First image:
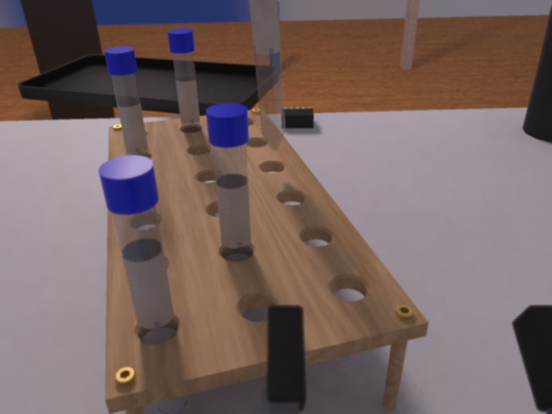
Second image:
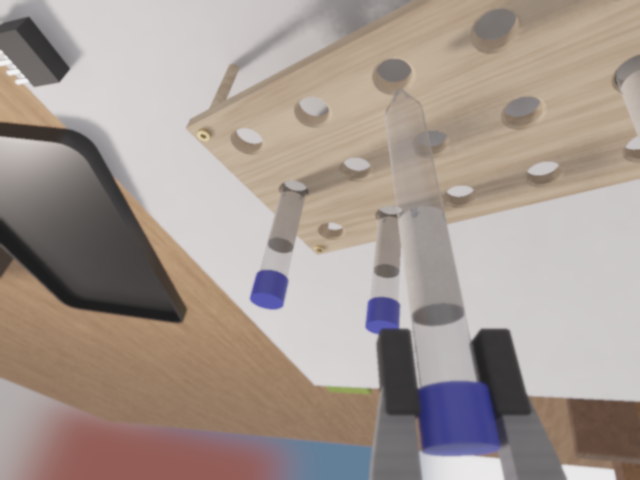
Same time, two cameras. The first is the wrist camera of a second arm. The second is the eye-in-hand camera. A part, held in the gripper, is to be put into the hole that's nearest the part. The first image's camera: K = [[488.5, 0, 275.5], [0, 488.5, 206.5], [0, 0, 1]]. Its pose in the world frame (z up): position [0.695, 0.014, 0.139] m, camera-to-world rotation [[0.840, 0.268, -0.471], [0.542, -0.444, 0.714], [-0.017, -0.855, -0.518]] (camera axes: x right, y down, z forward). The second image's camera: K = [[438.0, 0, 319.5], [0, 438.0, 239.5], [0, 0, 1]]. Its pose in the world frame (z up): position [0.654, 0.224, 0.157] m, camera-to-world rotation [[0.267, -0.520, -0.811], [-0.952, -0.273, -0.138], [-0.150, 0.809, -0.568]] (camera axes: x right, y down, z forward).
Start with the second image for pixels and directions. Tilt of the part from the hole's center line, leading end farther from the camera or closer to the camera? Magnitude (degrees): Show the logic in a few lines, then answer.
Leading end at (400, 92)
50 mm back along its center line: (422, 223)
If it were straight, that would be at (390, 221)
The difference has a component of 1.6 px farther from the camera
At about 2.6 px/mm, that's 1.6 / 2.6 = 0.6 mm
Its rear end leans asin(0.6 / 50) = 1° that way, so its leading end points closer to the camera
Answer: Closer, 1°

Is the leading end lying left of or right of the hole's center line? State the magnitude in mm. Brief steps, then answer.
Leading end at (400, 92), hole at (393, 76)
Gap along the axis ≈ 10.8 mm
Pushed straight in, it lands at (401, 71)
Its miss has a component of 7.8 px right
Scale that way ≈ 3.16 px/mm
Offset = 7.8 / 3.16 = 2.5 mm
Answer: Right, 2.5 mm

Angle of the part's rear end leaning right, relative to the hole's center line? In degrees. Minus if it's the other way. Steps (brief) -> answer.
Leading end at (400, 92)
50 mm back along its center line: (422, 223)
If it were straight, that would be at (390, 221)
The difference has a component of 31.8 px right
At about 4.26 px/mm, that's 31.8 / 4.26 = 7.5 mm
Its rear end leans asin(7.5 / 50) = 9° that way, so its leading end points left
Answer: 9
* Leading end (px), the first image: (274, 149)
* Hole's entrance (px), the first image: (272, 166)
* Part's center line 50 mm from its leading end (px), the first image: (267, 47)
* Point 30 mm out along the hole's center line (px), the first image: (271, 109)
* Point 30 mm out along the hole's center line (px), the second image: (387, 140)
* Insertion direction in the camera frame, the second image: [0.15, -0.81, 0.57]
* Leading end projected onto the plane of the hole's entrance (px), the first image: (275, 169)

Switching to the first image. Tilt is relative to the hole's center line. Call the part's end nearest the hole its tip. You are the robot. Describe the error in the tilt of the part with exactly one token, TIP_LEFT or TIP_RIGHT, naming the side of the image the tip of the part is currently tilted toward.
TIP_RIGHT

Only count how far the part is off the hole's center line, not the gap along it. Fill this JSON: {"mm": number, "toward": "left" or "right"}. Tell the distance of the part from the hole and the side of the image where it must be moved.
{"mm": 1.4, "toward": "left"}

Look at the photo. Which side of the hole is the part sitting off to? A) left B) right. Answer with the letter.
B
